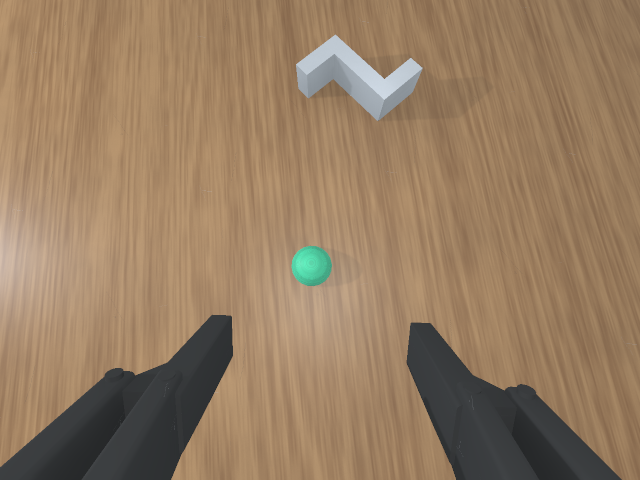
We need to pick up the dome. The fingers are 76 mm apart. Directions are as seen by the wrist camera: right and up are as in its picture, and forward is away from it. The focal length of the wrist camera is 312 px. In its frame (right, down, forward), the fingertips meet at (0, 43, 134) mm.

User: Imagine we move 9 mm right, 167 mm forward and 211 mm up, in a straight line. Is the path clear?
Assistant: No

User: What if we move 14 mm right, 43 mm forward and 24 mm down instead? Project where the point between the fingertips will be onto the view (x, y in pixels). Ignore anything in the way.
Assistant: (345, 357)

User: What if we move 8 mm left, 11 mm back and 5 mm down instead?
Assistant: (298, 362)
